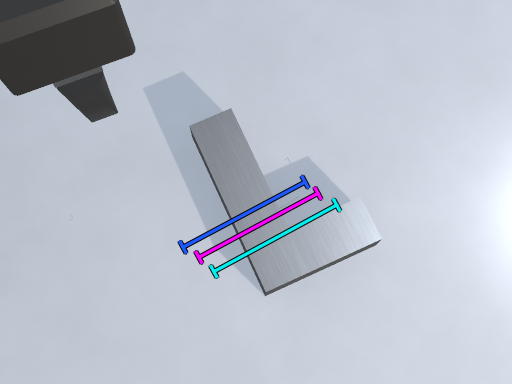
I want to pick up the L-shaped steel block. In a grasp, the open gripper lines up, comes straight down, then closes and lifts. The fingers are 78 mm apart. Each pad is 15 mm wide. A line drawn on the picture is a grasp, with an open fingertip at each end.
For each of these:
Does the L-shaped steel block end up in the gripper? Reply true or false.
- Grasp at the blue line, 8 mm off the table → true
